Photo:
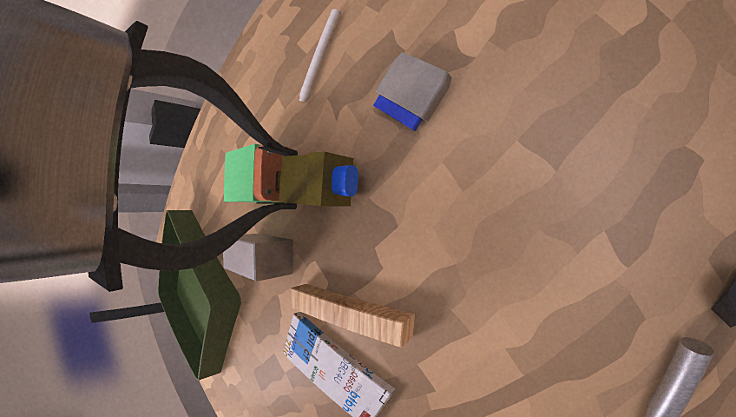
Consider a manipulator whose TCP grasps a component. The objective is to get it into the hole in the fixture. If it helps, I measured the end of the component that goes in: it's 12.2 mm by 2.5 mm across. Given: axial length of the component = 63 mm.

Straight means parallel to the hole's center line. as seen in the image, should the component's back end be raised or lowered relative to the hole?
it should be raised.
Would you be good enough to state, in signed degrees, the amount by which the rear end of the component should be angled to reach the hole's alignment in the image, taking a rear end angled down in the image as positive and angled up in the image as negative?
-4°
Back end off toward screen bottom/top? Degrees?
Toward screen bottom, 4°
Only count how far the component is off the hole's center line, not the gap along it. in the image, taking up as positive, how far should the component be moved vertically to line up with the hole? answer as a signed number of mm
-2 mm
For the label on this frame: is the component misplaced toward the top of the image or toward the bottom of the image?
Top
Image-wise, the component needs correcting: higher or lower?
Lower
